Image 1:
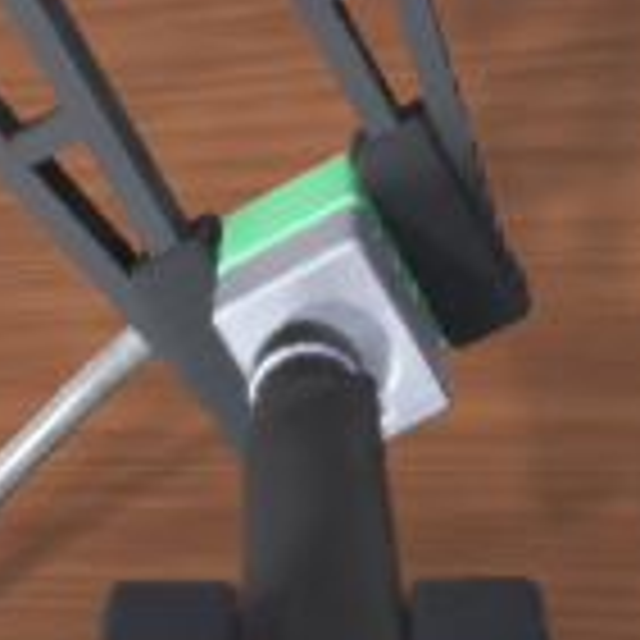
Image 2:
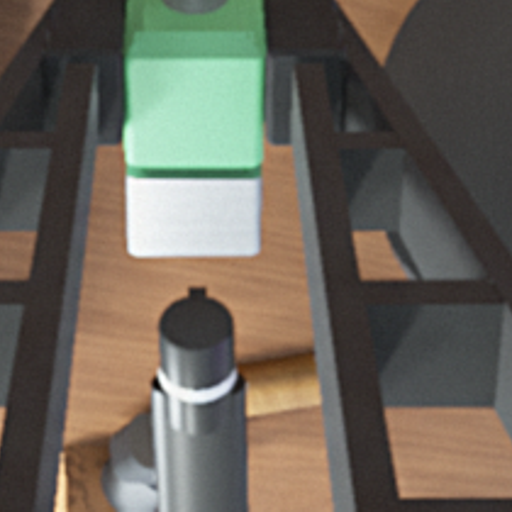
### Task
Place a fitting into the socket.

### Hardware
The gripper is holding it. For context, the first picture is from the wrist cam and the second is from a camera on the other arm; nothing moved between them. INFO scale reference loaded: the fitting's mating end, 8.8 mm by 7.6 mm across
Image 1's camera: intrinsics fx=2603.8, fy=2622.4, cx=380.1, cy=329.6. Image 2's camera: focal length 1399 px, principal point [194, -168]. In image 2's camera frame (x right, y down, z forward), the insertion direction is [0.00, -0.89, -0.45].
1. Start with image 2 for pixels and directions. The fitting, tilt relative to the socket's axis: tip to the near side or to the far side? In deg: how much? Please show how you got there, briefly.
Tip at [196, 321]
20 mm back along its center line: [201, 465]
If it were straight, that would be at [195, 462]
The difference has a component of 3.1 px to the near side
At about 8.2 px/mm, that's 3.1 / 8.2 = 0.4 mm
Its rear end leans asin(0.4 / 20) = 1° that way, so its tip points to the far side
So: Far side, 1 degree
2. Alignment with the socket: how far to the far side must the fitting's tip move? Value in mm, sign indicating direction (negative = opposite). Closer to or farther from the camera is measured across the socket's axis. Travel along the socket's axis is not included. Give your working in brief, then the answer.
Image 2: tip at [196, 321], socket at [194, 203]
Image 1: tip at [307, 372], socket at [334, 362]
Let g be the gap along the axis, d the offset away from image 2's camera, and s the offset to the right in image 2
s ≈ 0.1 mm
In image 2 it looks 11.2 mm out along the axis: 0.75 g - 0.66 d = 11.2
In image 1 it looks 0.6 mm out along the axis: 0.36 g + 0.82 d - 0.44 s = 0.6
Solving: g = 11.3 mm, d = -4.2 mm
So: 4.2
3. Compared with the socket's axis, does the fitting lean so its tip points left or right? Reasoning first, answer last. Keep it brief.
Tip at [196, 321]
20 mm back along its center line: [201, 465]
If it were straight, that would be at [195, 462]
The difference has a component of 5.9 px right
At about 9.59 px/mm, that's 5.9 / 9.59 = 0.6 mm
Its rear end leans asin(0.6 / 20) = 2° that way, so its tip points left
So: Left
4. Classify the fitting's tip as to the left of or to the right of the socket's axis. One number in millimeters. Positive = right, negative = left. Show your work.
Tip at [196, 321], socket at [194, 203]
Gap along the axis ≈ 11.3 mm
Pushed straight in, it lands at [196, 233]
Its miss has a component of 1.4 px right
Scale that way ≈ 10.46 px/mm
Offset = 1.4 / 10.46 = 0.1 mm
So: 0.1
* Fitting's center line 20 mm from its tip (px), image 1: [312, 485]
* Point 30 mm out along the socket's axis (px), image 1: [338, 541]
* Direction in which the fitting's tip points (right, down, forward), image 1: [-0.04, -0.32, 0.95]
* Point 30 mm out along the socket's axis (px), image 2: [194, 420]
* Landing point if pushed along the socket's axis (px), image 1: [307, 314]
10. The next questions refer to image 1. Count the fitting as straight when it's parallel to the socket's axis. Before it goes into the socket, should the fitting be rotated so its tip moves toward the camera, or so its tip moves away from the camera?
It should be rotated so its tip moves toward the camera.
